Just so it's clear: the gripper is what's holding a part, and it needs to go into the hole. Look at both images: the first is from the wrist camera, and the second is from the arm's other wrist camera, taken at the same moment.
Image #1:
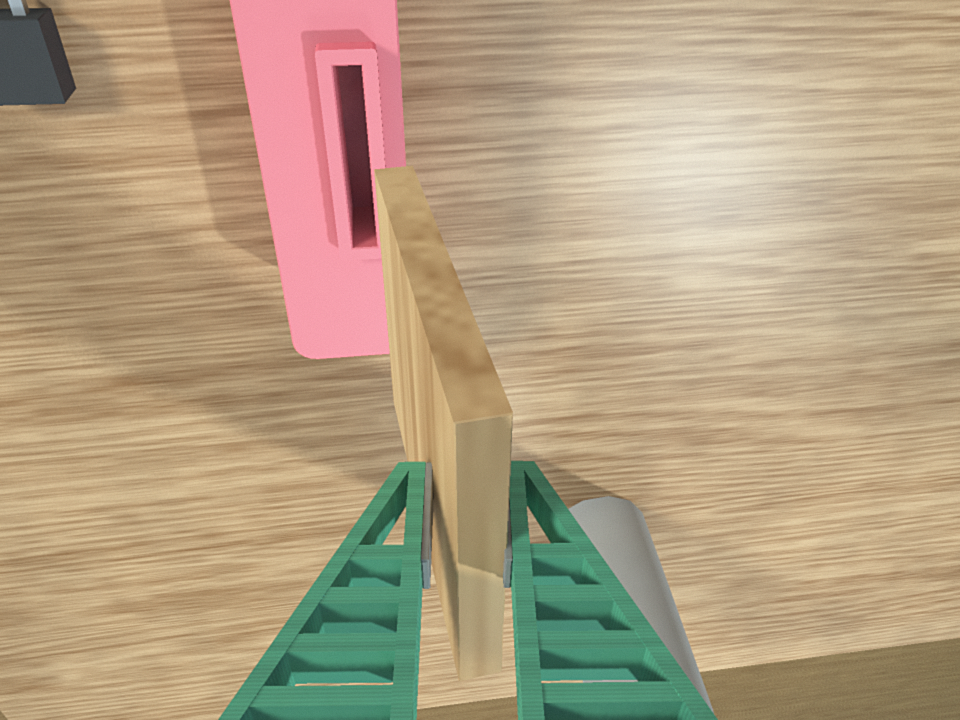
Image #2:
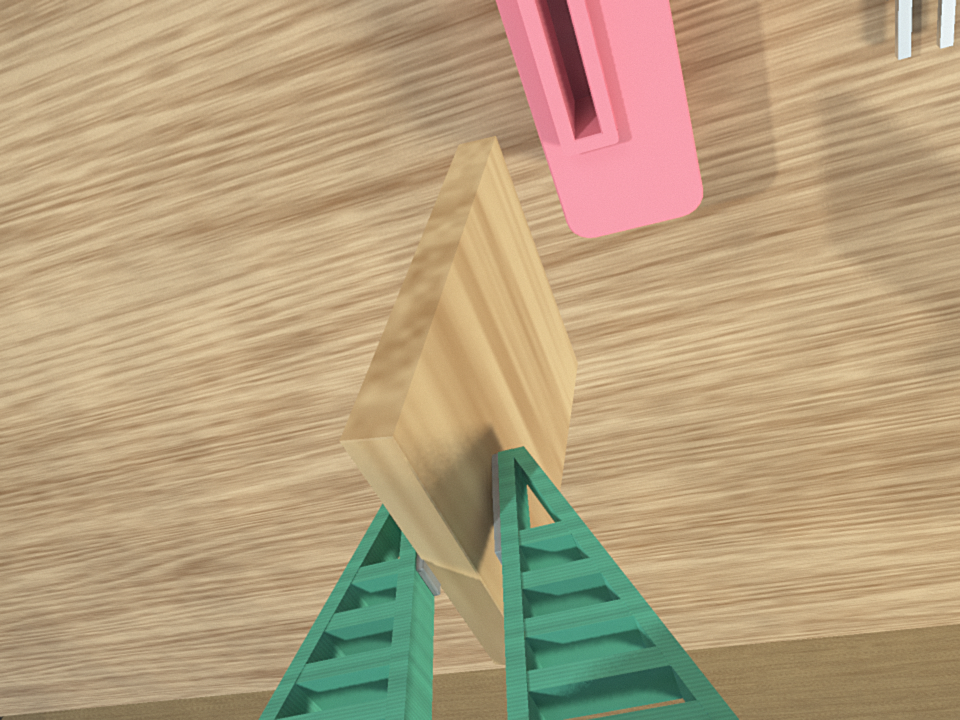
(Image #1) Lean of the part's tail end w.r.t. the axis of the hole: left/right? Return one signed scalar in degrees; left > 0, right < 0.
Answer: -6

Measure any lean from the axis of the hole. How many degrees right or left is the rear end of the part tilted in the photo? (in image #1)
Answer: 6° right.

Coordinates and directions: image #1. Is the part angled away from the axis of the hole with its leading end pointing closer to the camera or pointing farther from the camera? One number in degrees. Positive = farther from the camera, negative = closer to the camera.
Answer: 1

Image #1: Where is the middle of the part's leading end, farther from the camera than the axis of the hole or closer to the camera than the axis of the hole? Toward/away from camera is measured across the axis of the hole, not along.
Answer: Closer

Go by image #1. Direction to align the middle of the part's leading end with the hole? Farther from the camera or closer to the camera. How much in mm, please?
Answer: Farther, 10 mm

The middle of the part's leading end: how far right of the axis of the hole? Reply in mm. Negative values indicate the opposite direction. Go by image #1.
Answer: 9

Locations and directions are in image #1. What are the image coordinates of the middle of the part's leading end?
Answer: (402, 296)

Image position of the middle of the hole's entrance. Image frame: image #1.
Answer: (356, 164)

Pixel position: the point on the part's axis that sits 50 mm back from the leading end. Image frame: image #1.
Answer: (453, 473)

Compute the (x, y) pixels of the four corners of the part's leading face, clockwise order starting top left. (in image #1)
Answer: (373, 168), (412, 165), (424, 397), (393, 401)

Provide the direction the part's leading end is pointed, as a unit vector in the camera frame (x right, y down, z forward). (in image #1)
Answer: [-0.24, -0.61, 0.76]

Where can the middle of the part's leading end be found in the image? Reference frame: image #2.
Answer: (524, 264)

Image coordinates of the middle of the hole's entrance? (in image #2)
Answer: (561, 41)

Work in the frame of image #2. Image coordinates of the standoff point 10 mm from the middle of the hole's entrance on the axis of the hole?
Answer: (561, 56)

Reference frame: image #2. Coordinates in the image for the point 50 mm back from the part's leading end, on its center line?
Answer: (477, 465)

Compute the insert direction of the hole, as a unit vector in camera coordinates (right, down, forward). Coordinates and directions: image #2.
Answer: [0.08, -0.67, 0.74]

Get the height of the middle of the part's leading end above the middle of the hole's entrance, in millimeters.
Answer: 84 mm

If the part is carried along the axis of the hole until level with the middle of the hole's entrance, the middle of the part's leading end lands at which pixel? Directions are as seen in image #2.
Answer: (537, 87)

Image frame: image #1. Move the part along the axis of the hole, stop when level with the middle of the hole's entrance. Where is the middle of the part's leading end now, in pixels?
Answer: (387, 129)

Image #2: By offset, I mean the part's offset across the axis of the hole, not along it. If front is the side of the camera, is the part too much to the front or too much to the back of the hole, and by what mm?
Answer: Too much to the back, 13 mm.

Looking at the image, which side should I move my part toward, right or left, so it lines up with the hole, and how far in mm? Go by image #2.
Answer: Right, 6 mm

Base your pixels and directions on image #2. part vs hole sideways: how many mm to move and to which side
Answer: 6 mm, right
